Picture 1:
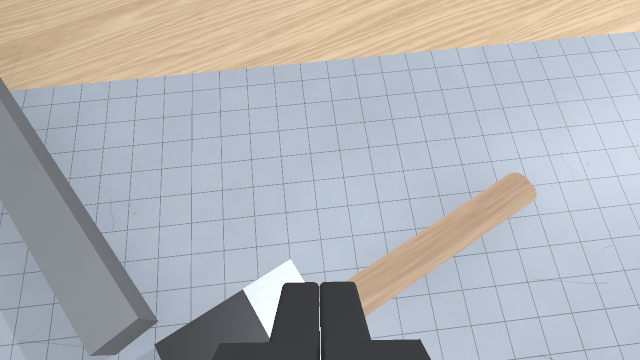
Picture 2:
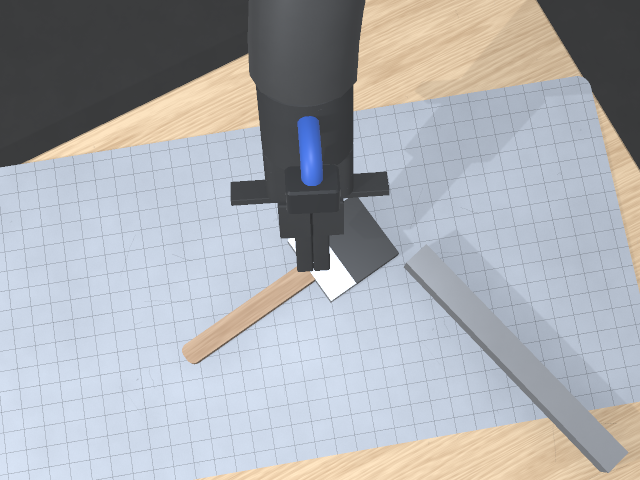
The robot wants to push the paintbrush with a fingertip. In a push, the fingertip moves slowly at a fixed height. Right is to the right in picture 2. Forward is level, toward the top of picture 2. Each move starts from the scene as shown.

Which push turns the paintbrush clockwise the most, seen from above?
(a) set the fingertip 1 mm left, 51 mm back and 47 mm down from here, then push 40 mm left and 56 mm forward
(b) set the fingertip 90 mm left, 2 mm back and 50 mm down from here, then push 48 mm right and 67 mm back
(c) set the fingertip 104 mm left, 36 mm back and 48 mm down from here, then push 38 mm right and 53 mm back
(a)
